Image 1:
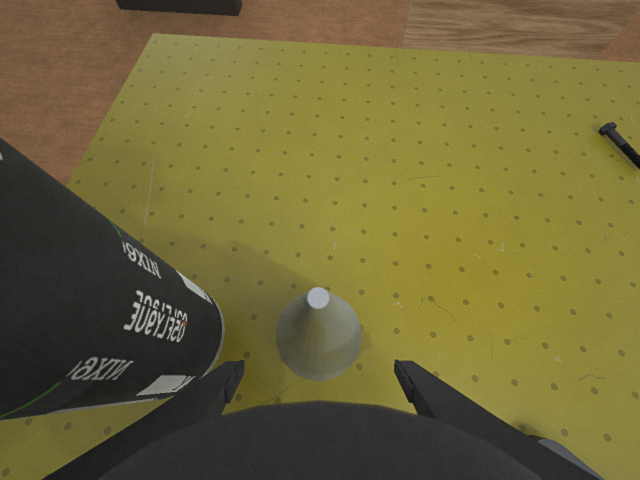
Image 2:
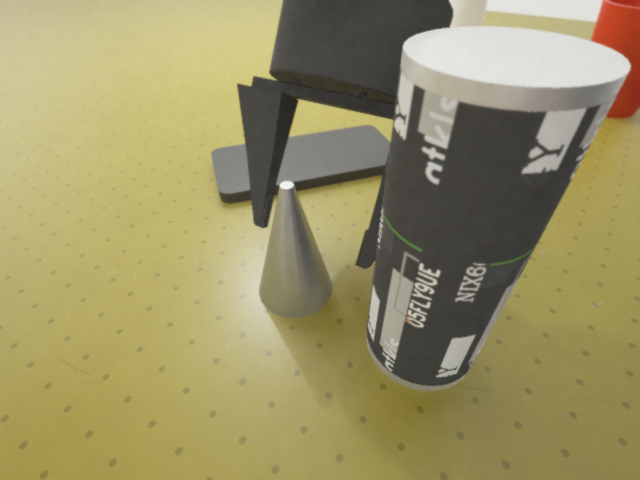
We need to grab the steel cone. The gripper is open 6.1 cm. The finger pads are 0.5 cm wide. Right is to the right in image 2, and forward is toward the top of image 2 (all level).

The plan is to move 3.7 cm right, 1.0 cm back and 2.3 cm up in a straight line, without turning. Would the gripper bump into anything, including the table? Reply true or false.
true
